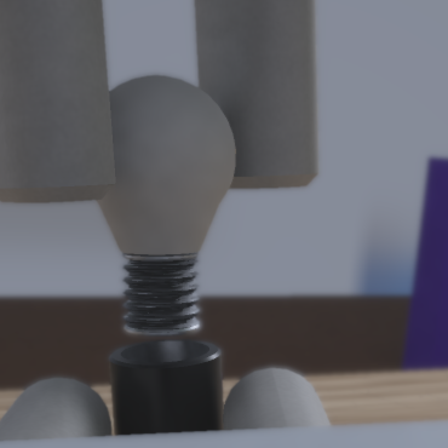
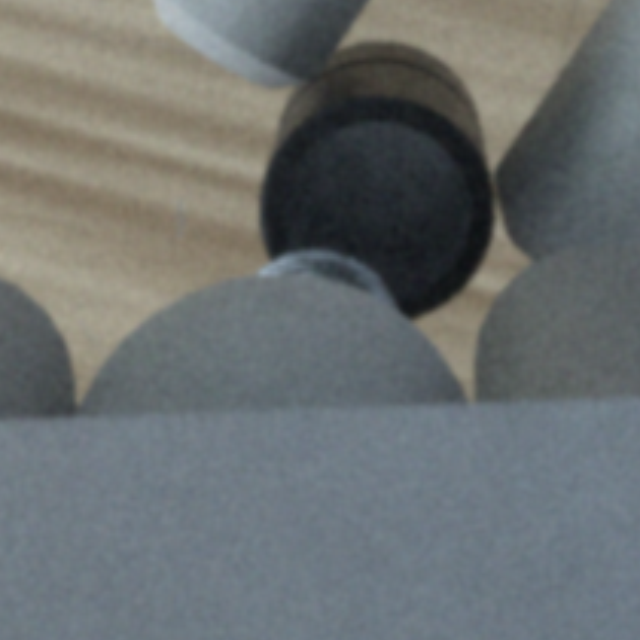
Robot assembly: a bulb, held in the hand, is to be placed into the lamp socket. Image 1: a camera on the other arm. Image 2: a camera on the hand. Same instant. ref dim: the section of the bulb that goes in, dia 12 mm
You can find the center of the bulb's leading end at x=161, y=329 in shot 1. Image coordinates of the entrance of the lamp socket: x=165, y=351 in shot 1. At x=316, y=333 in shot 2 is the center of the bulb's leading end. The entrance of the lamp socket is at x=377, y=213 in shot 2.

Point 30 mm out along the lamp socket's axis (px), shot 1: x=152, y=133
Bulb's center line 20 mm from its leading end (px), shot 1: x=159, y=196
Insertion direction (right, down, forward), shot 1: [0.03, 0.98, 0.21]
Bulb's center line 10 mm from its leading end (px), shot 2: x=302, y=384
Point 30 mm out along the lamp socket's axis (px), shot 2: x=372, y=360
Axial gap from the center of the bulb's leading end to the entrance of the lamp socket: 1.2 mm
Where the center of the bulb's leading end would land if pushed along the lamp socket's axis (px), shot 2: x=317, y=327
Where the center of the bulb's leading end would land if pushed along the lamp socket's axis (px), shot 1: x=162, y=337
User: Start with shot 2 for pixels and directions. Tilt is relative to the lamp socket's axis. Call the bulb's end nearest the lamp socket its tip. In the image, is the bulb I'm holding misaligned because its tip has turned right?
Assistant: Yes
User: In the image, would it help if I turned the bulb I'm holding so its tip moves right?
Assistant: No
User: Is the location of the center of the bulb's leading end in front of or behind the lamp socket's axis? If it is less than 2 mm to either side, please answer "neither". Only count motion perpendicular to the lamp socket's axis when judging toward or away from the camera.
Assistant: Behind
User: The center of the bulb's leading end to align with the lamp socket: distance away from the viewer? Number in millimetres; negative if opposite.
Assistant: -8.2
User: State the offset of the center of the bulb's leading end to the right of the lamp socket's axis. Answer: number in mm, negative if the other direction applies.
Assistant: -3.4
